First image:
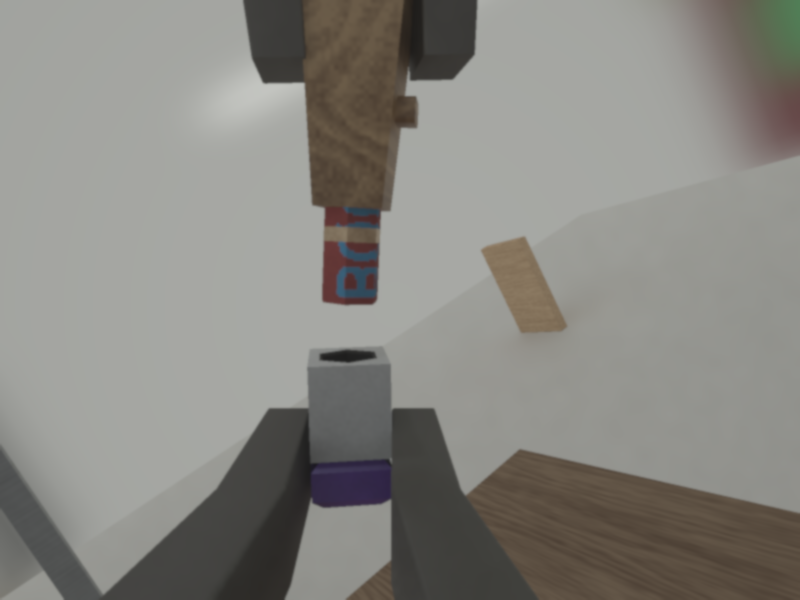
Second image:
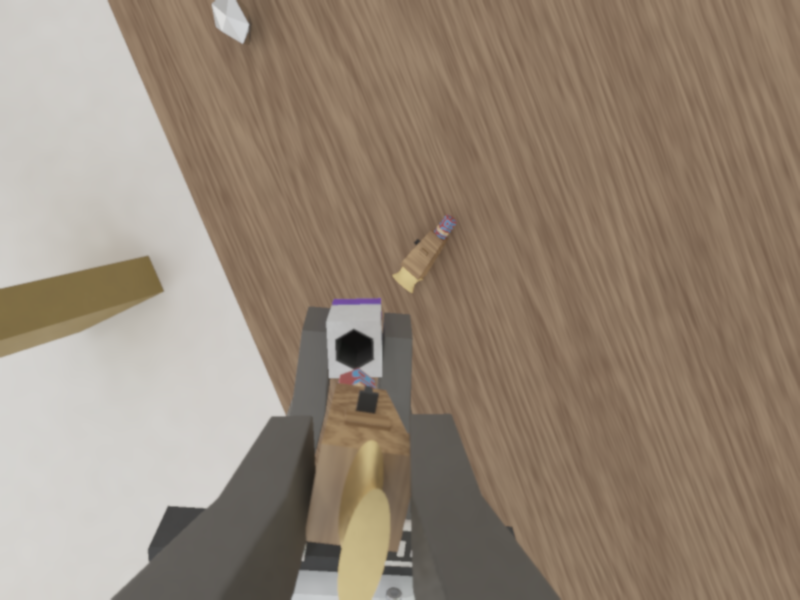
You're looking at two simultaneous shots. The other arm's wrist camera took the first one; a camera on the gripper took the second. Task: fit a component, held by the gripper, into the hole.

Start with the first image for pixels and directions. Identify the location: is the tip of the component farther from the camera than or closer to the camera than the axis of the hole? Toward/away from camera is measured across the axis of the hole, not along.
Closer
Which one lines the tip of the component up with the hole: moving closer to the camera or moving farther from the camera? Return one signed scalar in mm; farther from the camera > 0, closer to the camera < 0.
5.5
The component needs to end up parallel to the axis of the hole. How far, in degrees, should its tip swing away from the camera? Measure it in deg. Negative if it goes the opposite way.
1
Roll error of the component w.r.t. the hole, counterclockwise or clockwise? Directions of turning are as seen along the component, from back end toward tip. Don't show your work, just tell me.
Clockwise
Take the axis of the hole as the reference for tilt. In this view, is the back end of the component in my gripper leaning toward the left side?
No
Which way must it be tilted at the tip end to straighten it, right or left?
right
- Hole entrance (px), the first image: (347, 355)
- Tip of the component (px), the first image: (350, 302)
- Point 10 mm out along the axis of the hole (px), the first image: (346, 296)
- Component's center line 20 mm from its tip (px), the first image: (354, 172)
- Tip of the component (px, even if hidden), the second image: (355, 385)
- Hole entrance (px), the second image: (354, 349)
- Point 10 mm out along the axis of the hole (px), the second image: (352, 363)
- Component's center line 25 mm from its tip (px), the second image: (357, 434)
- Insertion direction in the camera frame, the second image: [-0.02, -0.25, 0.97]
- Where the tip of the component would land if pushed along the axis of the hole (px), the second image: (357, 370)
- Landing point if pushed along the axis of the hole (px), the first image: (351, 362)
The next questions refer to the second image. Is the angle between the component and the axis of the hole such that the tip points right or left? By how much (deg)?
3 degrees left
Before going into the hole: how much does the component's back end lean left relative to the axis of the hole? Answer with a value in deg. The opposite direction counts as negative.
-3
